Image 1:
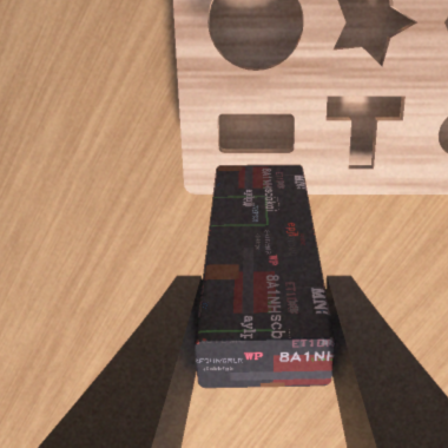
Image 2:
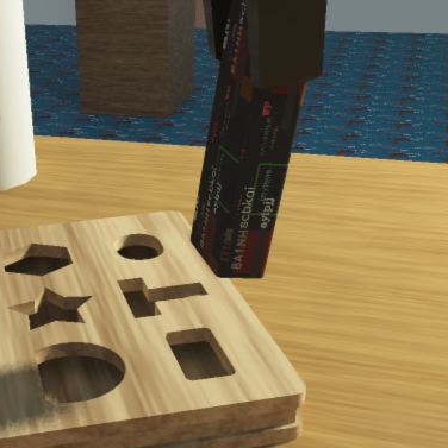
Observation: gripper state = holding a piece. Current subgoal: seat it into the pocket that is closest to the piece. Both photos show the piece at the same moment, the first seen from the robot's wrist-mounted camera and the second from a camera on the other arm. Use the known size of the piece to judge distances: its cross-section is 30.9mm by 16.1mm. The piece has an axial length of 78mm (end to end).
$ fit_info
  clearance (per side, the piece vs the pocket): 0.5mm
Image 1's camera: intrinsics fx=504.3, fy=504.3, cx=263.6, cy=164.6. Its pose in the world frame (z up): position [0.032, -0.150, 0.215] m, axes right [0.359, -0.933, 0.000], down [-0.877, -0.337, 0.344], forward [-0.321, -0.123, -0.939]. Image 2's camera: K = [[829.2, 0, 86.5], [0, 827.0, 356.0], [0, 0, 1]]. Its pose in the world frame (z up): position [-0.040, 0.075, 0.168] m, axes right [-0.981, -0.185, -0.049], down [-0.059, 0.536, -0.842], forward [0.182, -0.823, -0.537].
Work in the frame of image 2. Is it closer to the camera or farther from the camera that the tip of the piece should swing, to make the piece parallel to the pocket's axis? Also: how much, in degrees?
4 degrees farther

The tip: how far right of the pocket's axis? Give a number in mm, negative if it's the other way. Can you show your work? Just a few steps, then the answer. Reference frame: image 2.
Tip at [225, 258], pocket at [198, 352]
Gap along the axis ≈ 34.0 mm
Pushed straight in, it lands at [221, 346]
Its miss has a component of 22.3 px right
Scale that way ≈ 2.91 px/mm
Offset = 22.3 / 2.91 = 7.7 mm
Final answer: 7.7

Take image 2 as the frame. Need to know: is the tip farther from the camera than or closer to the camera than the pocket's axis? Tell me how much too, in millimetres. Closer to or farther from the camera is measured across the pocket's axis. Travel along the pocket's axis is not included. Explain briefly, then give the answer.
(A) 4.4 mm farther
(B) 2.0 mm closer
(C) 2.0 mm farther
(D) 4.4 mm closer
Image 2: tip at [225, 258], pocket at [198, 352]
Image 1: tip at [259, 183], pocket at [256, 133]
Let g be the gap along the axis, d the offset away from image 2's camera, and s the offset to the right in image 2
s ≈ 7.7 mm
In image 2 it looks 31.0 mm out along the axis: 0.84 g + 0.54 d - 0.01 s = 31.0
In image 1 it looks 2.1 mm across the axis (right is positive): 0.96 d - 0.27 s = 2.1
Solving: g = 34.2 mm, d = 4.4 mm
Final answer: A

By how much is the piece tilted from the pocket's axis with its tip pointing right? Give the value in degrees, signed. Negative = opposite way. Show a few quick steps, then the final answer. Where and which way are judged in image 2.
Tip at [225, 258]
50 mm back along its center line: [255, 103]
If it were straight, that would be at [231, 105]
The difference has a component of 23.9 px right
At about 3.44 px/mm, that's 23.9 / 3.44 = 6.9 mm
Its rear end leans asin(6.9 / 50) = 8° that way, so its tip points left
Final answer: -8
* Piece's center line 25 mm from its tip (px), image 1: [260, 224]
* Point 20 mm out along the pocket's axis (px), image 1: [255, 148]
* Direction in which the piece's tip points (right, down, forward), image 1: [-0.02, -0.48, 0.87]
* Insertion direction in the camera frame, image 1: [0.00, -0.34, 0.94]
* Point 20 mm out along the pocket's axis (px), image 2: [199, 302]
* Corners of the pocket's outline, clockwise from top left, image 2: [162, 333], [208, 326], [237, 374], [187, 381]
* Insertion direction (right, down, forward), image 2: [0.05, 0.84, 0.54]
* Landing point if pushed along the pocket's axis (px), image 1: [260, 153]

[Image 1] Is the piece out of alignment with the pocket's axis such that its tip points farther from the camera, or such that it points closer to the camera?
Closer

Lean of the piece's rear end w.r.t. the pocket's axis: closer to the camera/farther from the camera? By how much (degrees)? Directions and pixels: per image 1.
9 degrees farther
